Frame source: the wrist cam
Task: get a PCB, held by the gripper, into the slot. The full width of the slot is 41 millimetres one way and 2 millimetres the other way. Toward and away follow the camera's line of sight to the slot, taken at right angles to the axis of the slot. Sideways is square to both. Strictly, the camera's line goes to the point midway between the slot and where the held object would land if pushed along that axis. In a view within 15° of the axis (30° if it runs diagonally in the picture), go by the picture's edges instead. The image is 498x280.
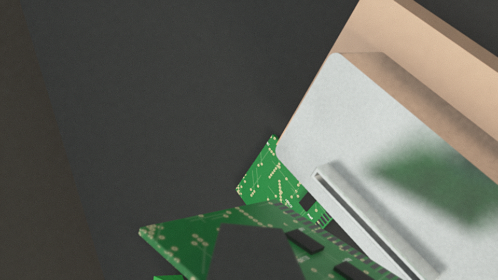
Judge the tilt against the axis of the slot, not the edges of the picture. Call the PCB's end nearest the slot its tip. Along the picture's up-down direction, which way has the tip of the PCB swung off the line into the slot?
Downward

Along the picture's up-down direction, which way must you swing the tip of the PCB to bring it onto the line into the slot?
Upward

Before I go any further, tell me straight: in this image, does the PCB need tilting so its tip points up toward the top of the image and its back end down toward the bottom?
Yes

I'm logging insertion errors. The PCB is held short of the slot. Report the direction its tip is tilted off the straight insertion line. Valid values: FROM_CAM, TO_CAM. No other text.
FROM_CAM

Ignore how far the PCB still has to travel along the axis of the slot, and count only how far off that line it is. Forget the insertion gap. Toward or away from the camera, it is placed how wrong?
Too much toward the camera

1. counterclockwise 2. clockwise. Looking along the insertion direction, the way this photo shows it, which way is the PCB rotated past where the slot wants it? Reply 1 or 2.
1

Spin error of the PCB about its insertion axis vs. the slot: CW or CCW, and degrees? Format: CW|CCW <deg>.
CCW 17.9

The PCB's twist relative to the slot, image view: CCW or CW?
CCW
